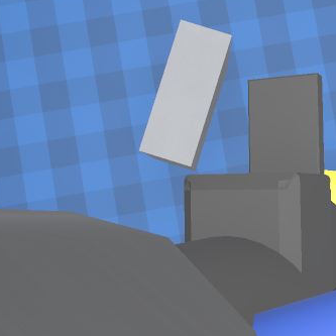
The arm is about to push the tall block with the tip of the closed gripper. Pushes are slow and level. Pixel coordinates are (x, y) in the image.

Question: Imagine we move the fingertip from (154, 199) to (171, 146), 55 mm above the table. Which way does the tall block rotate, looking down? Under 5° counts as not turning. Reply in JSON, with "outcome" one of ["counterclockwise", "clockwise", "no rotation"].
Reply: {"outcome": "no rotation"}
